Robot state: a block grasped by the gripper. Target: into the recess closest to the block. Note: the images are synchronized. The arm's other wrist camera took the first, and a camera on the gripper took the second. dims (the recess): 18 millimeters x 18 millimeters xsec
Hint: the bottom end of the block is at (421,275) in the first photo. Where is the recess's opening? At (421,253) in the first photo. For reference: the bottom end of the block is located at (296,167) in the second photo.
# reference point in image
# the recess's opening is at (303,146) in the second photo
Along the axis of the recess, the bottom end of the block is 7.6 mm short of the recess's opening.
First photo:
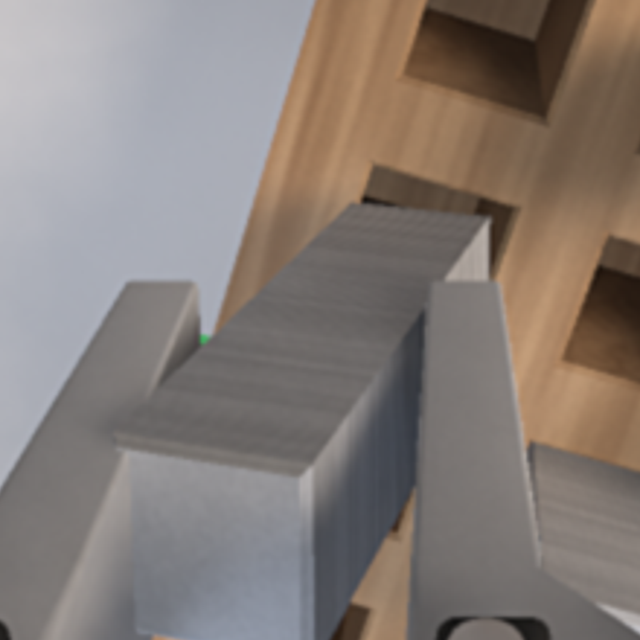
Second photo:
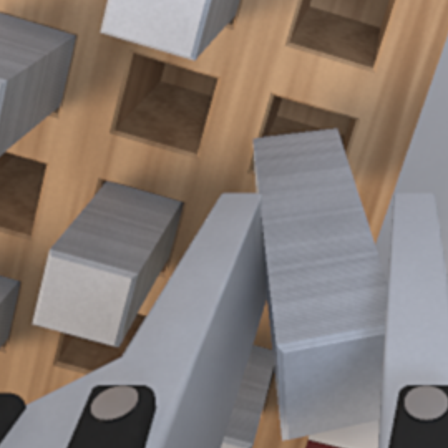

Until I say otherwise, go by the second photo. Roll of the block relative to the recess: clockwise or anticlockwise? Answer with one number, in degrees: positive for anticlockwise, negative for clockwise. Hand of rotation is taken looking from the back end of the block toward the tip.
17.9
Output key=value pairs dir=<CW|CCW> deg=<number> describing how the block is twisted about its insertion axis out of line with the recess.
dir=CCW deg=17.9
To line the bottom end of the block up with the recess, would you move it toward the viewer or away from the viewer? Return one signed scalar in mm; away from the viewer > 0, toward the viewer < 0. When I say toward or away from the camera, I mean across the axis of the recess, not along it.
-1.1
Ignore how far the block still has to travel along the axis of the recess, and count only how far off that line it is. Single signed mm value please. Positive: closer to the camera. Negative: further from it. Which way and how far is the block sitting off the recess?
-1.1
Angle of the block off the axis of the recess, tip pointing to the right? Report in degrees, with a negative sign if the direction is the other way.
-16.0
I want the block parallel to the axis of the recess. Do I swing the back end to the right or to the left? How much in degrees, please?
left, 16.0°
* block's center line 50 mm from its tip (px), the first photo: (236,516)
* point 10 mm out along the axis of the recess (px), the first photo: (418,294)
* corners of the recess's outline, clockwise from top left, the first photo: (372,166), (514,209), (469,337), (329,296)
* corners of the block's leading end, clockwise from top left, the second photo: (256,139), (332,130), (334,194), (261,204)
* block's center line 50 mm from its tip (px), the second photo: (335,357)
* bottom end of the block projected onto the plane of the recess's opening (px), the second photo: (302,151)
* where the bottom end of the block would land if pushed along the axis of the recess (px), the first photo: (423,245)
